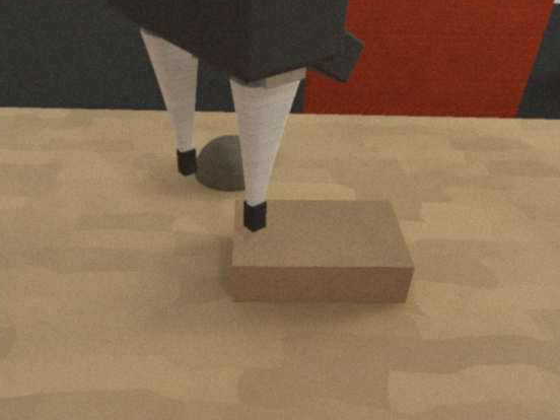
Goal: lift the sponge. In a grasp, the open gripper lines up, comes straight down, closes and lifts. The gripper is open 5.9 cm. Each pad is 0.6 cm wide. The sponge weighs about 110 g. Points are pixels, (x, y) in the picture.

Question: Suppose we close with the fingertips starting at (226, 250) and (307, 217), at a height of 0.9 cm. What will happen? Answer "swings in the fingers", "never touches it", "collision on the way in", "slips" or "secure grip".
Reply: slips
